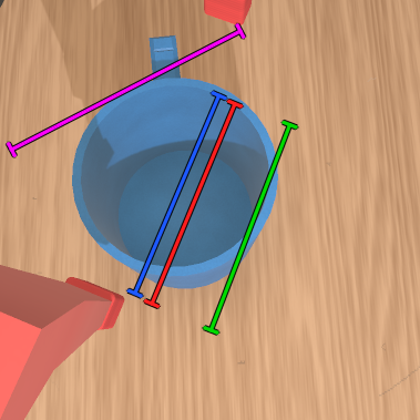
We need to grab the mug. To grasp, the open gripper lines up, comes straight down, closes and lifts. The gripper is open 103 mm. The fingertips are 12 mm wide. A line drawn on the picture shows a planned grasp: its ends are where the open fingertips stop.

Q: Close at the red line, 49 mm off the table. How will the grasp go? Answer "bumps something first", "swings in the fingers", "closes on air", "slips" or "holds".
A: holds
